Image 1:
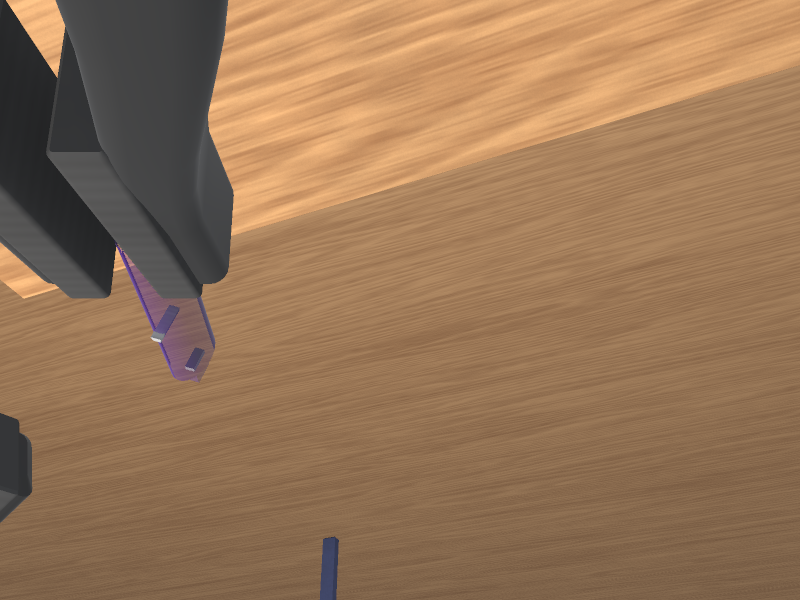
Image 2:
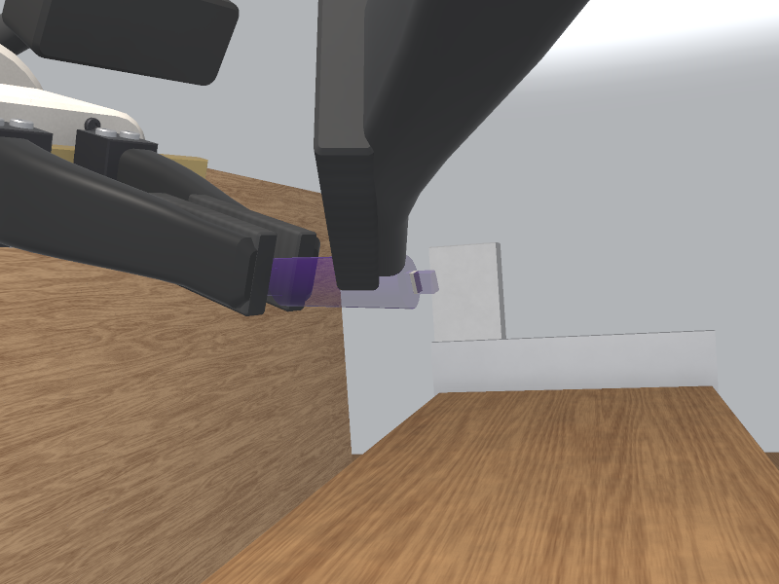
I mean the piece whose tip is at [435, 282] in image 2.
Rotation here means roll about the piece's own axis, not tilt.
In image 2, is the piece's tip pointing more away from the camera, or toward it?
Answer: Toward

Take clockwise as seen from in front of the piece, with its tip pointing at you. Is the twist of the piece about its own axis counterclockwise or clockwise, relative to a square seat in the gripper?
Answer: Counterclockwise
